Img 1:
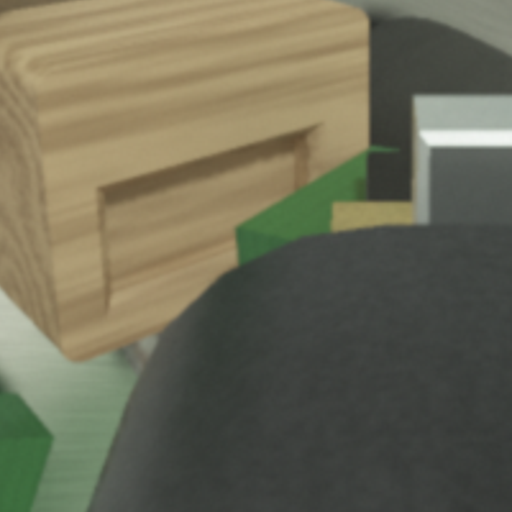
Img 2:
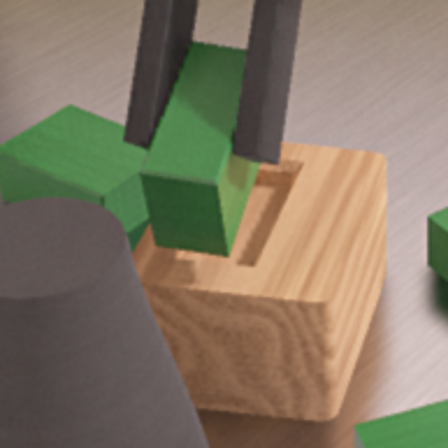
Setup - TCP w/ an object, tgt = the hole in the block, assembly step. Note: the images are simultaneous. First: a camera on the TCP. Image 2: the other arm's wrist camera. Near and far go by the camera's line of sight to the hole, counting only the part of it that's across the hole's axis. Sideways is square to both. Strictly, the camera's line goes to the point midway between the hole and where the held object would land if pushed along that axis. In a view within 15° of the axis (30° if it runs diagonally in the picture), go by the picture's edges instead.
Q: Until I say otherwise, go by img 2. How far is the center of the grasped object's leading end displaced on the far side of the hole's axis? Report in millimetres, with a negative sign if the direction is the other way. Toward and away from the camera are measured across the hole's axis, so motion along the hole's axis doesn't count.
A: -7

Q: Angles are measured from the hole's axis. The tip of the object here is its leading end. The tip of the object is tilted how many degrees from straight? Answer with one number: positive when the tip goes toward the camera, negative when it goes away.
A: -18°

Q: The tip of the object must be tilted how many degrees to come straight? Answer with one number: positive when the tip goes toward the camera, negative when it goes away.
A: +18°

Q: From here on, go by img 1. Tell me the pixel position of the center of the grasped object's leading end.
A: (309, 229)

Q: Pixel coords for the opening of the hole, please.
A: (222, 213)

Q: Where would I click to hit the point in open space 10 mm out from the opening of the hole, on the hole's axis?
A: (261, 238)

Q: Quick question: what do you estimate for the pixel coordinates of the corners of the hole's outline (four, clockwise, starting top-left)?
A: (110, 197), (315, 137), (316, 227), (118, 299)

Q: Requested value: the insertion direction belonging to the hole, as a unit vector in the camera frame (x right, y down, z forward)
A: [-0.64, -0.22, 0.73]

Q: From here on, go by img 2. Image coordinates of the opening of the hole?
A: (235, 206)

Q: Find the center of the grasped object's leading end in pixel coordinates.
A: (216, 186)

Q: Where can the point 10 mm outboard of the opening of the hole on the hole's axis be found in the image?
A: (232, 167)

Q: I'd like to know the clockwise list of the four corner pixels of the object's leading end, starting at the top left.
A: (206, 120), (269, 130), (227, 256), (159, 246)

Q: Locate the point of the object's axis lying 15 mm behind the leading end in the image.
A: (209, 140)

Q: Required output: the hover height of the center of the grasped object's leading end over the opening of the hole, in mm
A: 10

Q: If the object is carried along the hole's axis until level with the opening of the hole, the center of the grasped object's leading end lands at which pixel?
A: (219, 228)

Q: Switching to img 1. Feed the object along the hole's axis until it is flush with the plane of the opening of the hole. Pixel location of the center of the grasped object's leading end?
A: (267, 204)

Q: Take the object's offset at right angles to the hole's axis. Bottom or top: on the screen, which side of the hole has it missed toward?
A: top
